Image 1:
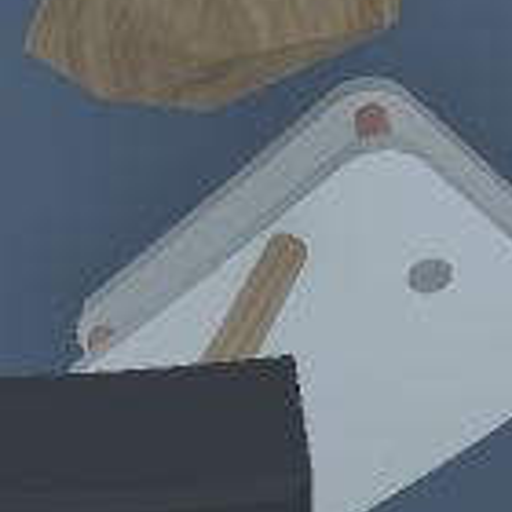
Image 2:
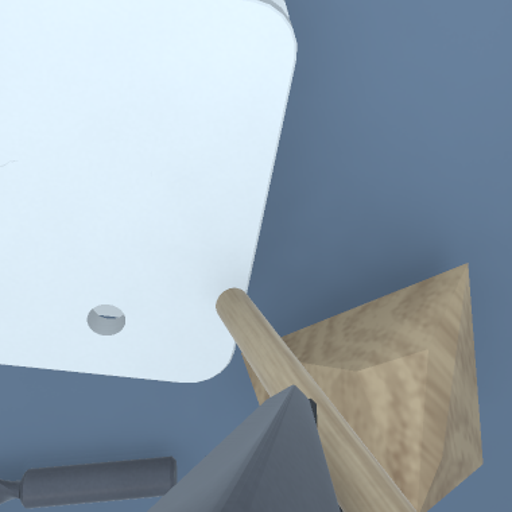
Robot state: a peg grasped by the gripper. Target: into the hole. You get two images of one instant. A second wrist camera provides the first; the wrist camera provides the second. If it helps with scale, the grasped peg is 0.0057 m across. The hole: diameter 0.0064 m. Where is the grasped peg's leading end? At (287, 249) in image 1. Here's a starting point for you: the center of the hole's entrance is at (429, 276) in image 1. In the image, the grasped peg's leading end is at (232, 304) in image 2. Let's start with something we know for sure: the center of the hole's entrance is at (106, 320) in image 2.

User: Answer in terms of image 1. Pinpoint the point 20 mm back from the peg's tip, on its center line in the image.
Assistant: (233, 349)
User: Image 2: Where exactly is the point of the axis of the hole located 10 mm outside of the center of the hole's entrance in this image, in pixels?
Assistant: (96, 360)
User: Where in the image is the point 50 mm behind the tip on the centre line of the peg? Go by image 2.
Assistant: (358, 482)
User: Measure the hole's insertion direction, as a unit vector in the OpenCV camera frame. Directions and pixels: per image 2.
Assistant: [-0.08, -0.36, 0.93]
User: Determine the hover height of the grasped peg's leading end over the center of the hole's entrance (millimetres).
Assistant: 3.5 mm
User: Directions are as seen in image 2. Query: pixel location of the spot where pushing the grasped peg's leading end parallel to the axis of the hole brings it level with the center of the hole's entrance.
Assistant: (232, 292)
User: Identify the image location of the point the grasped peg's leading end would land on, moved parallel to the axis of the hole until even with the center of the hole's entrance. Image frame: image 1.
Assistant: (286, 234)
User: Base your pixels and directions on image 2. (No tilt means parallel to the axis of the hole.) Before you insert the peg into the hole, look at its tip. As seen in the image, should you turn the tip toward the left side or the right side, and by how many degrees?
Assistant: The right side, 12.8 degrees
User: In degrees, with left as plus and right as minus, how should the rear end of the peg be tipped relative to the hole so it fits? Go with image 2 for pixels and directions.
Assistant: +12.8°
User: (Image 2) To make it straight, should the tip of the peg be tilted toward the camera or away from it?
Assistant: The tip should be tilted 15.9° toward the camera.
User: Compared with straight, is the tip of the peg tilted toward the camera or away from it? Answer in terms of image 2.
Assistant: The tip is tilted 15.9° away from the camera.
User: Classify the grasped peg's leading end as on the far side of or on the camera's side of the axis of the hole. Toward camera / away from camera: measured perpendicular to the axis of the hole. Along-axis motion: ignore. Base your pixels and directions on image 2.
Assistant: Camera's side
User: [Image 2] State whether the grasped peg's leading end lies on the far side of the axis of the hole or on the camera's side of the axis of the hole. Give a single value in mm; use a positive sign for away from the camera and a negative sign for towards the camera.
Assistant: -7.9
